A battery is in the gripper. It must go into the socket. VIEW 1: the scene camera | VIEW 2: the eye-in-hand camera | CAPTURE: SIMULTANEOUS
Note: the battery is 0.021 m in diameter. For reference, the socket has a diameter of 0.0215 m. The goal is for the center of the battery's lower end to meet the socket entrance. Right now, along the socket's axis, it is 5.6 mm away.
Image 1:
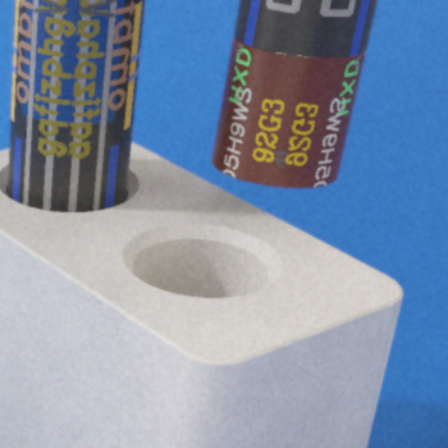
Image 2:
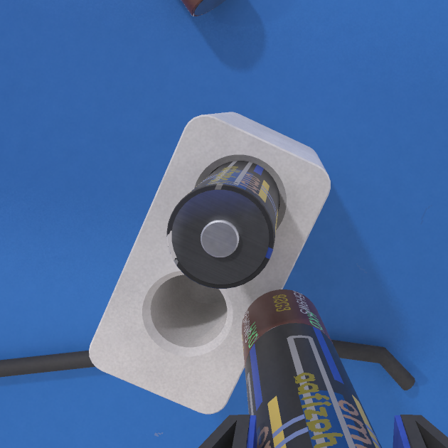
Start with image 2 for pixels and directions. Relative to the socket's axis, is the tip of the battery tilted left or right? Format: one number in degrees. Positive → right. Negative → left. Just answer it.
-7.4

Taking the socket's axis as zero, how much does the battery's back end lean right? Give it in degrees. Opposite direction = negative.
7.4

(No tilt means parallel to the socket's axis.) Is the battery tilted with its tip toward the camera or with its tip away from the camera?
It's tilted 2.3° with its tip away from the camera.

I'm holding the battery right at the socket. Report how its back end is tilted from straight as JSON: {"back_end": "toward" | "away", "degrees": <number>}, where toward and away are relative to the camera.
{"back_end": "toward", "degrees": 2.3}
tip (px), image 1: x=273, y=169
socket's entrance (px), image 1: x=201, y=259
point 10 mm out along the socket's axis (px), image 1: x=209, y=201
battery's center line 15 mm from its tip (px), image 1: x=291, y=80
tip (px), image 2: x=281, y=326
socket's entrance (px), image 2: x=187, y=314
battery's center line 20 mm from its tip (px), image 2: x=291, y=364
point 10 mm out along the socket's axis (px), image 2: x=179, y=330
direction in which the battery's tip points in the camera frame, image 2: [-0.13, -0.14, 0.98]
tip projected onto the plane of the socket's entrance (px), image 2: x=281, y=317
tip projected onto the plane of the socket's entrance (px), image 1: x=268, y=200

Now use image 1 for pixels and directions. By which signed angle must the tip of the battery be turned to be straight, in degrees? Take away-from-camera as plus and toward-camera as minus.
+7.5°

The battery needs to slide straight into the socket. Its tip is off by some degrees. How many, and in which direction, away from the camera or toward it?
7.5 degrees, toward the camera.
